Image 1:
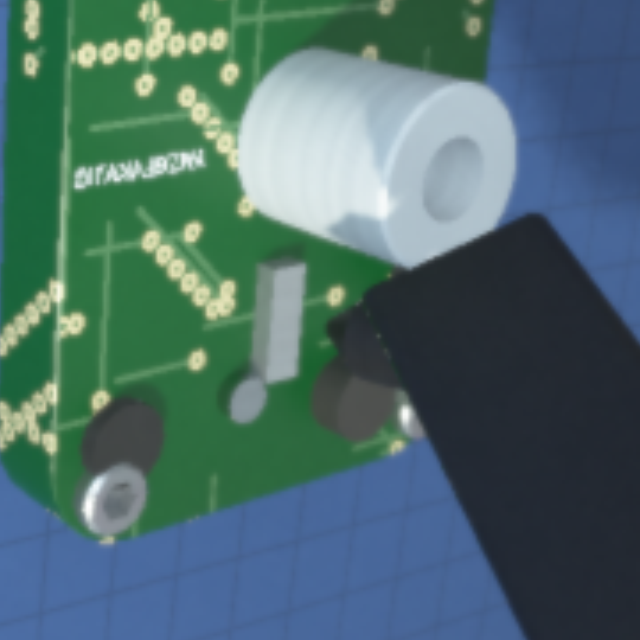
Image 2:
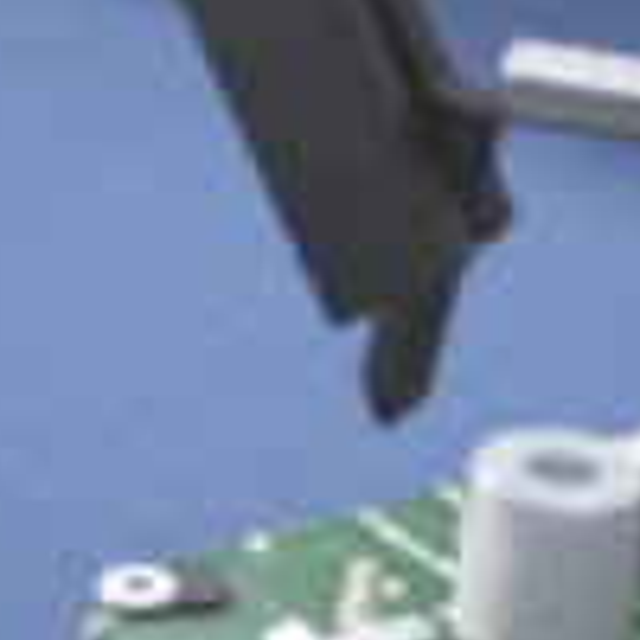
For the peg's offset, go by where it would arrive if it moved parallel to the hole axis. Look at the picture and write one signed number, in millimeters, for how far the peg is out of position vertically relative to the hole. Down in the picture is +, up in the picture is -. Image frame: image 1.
+13.4 mm
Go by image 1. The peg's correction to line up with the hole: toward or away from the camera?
Away
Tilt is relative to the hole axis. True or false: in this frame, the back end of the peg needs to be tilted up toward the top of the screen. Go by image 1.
False
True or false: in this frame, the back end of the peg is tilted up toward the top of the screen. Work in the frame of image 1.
True
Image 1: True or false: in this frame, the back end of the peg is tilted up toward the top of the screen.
True
